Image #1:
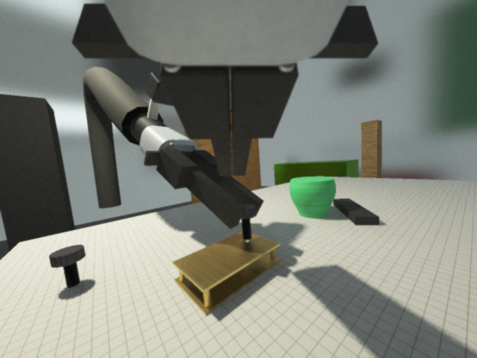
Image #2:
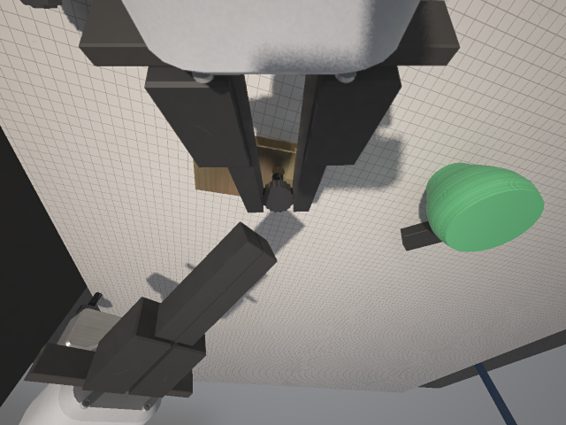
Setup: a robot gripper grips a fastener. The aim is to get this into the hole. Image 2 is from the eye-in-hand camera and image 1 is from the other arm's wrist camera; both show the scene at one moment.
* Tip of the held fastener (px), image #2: (277, 177)
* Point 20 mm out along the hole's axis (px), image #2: (278, 185)
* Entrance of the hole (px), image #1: (245, 240)
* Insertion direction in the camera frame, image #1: [0.08, 0.99, 0.11]
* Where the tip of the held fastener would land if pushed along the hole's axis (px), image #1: (247, 240)
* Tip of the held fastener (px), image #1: (247, 238)
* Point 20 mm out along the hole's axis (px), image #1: (243, 221)
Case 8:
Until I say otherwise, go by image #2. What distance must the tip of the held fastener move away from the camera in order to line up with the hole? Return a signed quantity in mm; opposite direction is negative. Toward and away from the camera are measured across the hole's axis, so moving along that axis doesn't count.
-3.4
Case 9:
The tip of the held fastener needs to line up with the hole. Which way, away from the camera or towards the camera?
Towards
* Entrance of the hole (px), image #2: (278, 172)
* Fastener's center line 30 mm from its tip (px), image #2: (278, 197)
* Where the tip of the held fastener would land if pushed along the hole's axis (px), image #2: (277, 175)
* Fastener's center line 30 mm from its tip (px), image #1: (244, 210)
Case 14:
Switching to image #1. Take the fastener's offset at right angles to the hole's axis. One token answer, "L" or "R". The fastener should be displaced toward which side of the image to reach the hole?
L
